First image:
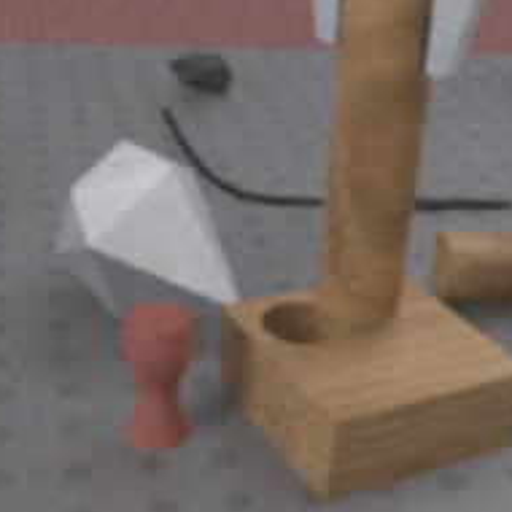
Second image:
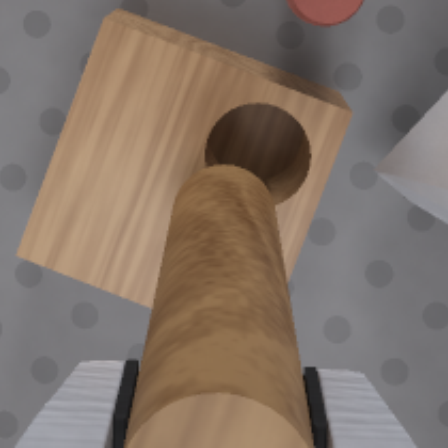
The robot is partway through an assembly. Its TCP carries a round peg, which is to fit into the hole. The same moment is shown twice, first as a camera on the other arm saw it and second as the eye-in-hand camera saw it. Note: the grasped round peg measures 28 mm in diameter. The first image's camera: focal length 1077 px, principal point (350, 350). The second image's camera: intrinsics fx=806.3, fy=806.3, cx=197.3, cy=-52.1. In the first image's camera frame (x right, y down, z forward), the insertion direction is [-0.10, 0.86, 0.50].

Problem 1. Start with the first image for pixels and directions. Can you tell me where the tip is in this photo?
(357, 301)

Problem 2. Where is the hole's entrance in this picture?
(305, 322)

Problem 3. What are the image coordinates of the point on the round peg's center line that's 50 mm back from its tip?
(374, 156)

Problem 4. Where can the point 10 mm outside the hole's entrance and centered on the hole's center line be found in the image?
(308, 295)

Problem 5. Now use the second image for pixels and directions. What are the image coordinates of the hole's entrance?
(257, 155)

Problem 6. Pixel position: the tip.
(223, 216)

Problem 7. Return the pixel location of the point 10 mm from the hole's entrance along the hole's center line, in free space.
(259, 166)

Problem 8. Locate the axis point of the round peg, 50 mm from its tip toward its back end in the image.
(222, 301)

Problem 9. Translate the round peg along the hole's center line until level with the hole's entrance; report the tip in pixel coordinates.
(224, 208)

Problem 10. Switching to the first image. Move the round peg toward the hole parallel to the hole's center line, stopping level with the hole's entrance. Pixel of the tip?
(356, 318)

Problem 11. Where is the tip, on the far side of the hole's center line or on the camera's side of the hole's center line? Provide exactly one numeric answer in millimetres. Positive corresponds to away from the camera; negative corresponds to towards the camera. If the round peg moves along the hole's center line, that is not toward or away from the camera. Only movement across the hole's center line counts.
6.5

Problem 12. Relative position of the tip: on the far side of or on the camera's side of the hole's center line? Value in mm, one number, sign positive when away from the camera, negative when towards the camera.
6.5

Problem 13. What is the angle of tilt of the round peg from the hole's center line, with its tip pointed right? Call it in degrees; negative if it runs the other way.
0

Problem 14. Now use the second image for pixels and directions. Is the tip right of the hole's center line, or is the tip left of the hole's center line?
Left

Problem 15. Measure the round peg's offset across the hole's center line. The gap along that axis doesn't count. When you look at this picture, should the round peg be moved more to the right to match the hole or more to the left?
right
